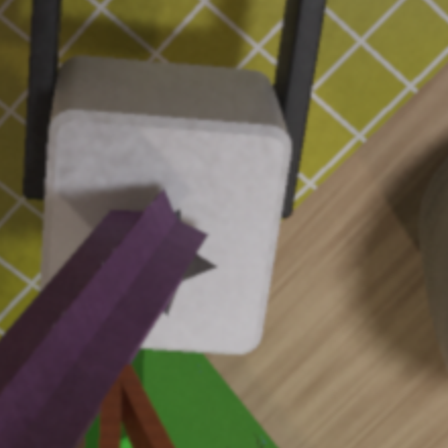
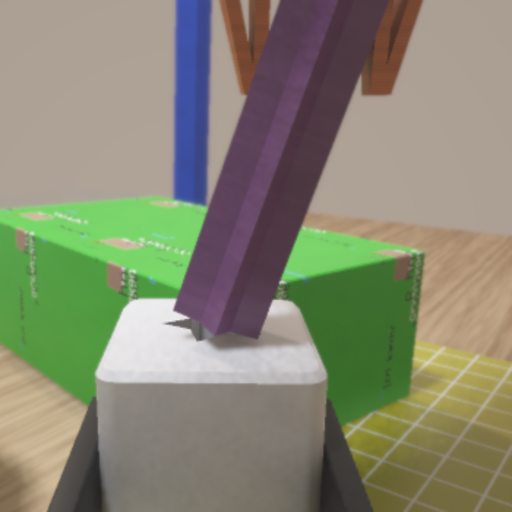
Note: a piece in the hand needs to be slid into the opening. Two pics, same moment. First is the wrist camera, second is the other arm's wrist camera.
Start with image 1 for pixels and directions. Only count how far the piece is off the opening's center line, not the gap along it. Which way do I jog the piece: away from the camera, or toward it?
away

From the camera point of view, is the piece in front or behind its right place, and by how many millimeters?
In front, 7.0 mm

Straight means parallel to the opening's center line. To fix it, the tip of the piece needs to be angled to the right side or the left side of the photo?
It needs to be angled to the left side.

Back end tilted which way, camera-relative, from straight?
Toward the camera.

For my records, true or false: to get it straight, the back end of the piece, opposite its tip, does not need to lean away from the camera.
False

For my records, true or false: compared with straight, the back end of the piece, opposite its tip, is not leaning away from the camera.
True

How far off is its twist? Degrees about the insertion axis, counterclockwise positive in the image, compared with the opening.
+16

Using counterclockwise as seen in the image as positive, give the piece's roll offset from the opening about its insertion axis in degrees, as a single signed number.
16

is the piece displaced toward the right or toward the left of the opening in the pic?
toward the right

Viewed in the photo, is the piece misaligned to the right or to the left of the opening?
Right
